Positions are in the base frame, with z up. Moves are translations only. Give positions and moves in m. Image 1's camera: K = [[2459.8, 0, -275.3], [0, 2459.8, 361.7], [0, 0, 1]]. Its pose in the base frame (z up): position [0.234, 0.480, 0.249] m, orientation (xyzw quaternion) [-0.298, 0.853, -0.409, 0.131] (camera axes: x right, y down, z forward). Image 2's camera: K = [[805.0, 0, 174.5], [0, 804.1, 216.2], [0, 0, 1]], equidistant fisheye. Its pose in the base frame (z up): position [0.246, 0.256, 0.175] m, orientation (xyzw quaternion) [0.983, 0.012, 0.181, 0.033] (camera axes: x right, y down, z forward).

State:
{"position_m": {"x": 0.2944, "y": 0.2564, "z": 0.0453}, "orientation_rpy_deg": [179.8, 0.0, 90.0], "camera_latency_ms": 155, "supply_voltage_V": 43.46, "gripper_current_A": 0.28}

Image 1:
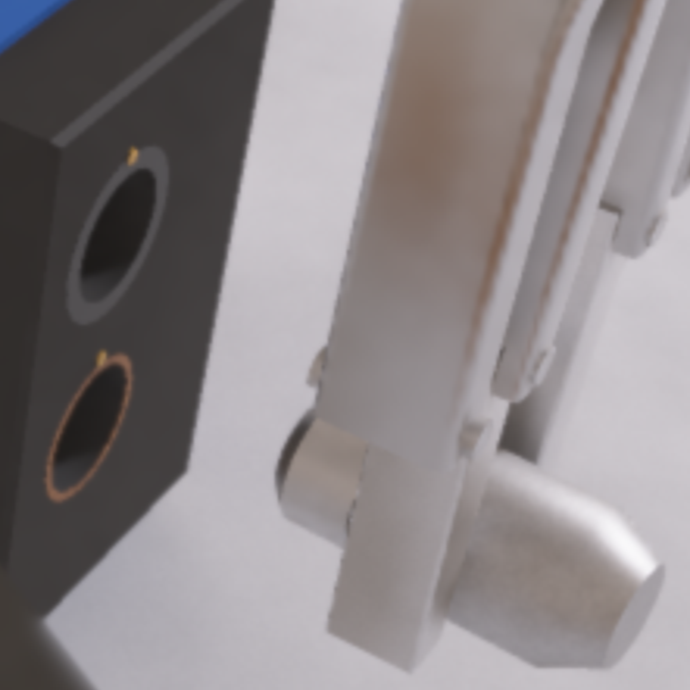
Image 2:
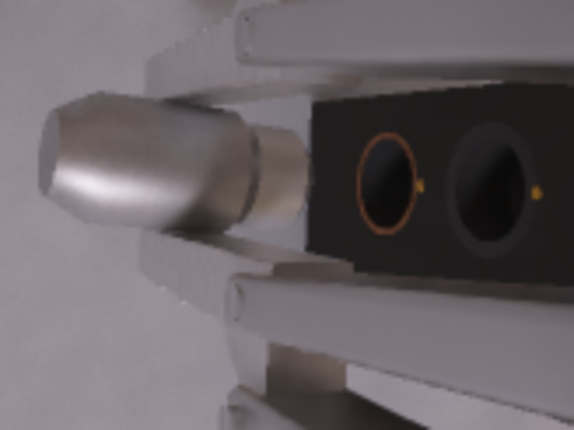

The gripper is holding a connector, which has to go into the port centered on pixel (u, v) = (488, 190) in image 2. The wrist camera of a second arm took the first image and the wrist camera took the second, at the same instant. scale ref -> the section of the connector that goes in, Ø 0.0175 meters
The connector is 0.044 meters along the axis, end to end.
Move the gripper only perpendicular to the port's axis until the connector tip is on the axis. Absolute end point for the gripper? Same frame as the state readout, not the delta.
{"x": 0.2944, "y": 0.2564, "z": 0.0639}
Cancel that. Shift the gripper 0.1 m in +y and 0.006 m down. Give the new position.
{"x": 0.2944, "y": 0.3564, "z": 0.0393}
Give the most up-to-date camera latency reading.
155 ms
